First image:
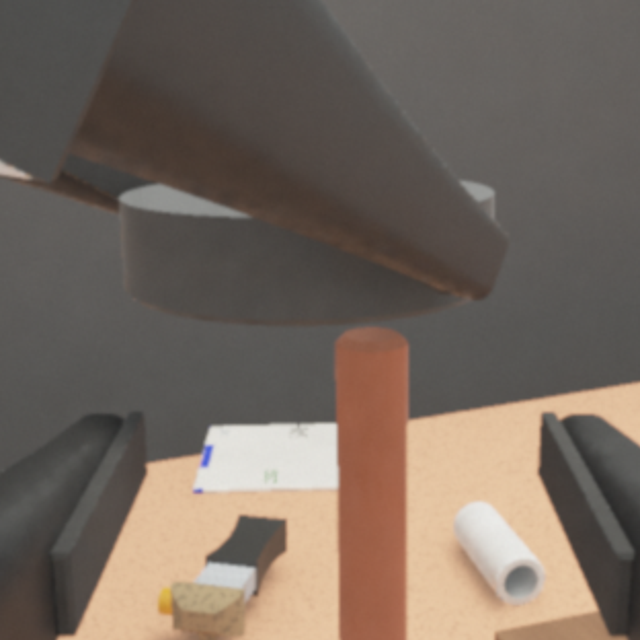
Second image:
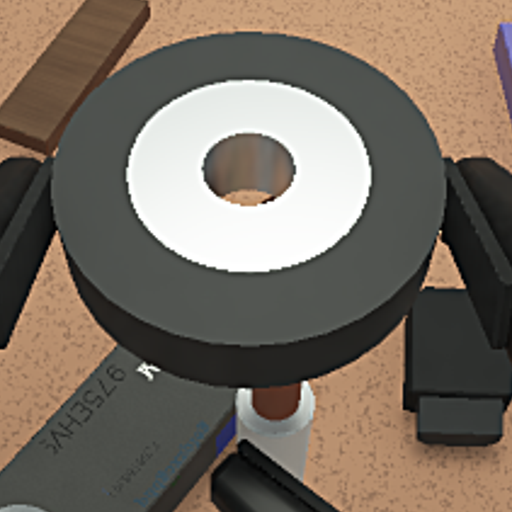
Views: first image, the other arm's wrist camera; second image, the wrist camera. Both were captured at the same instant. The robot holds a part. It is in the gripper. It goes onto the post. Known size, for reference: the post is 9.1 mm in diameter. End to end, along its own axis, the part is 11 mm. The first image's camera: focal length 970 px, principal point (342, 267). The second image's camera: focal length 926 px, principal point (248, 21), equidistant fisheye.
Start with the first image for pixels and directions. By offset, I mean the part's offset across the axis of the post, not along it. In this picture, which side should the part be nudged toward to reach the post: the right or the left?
It should be nudged toward the right.
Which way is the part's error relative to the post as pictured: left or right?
Left
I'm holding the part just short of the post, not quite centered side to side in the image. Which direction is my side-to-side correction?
Rightward.
